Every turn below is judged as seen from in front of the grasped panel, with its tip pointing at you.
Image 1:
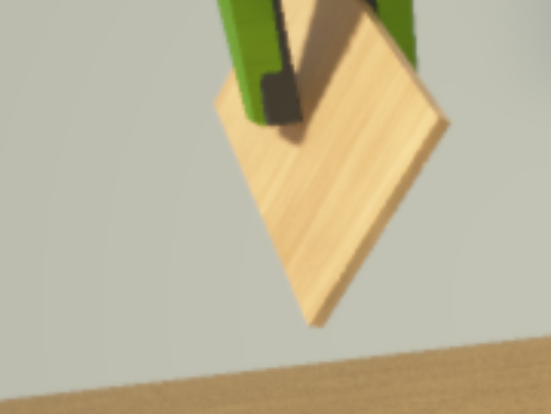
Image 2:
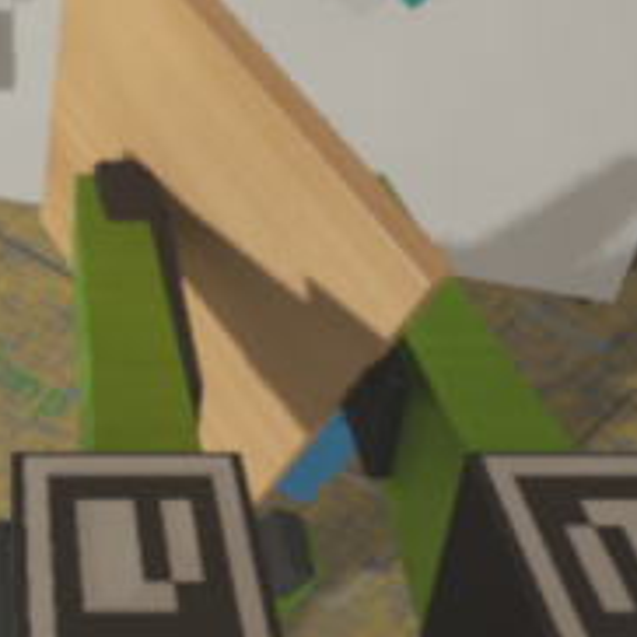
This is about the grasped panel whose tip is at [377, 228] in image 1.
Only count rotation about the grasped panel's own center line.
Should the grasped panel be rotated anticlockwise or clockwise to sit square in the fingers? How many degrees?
Anticlockwise, 31 degrees
